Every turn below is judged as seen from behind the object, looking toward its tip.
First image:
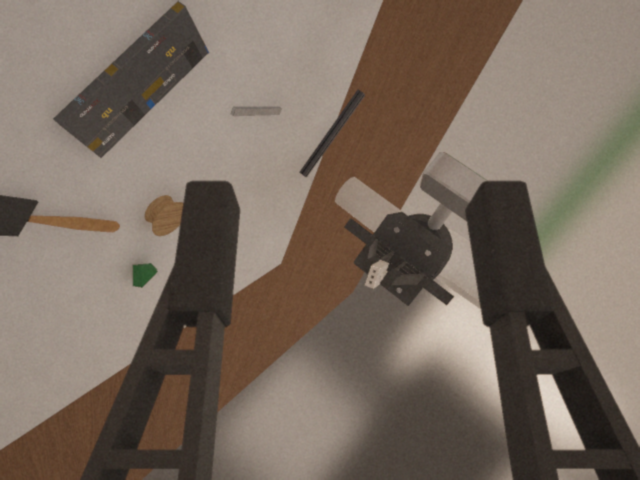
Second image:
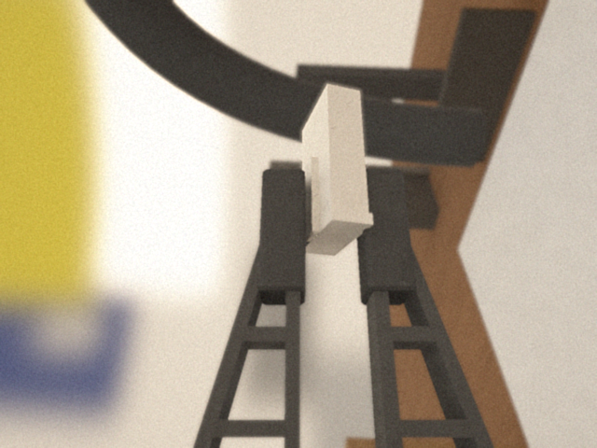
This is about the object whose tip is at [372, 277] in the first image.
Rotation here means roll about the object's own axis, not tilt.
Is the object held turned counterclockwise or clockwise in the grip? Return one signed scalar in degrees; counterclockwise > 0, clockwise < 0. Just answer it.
-17
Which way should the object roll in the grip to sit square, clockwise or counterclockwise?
counterclockwise
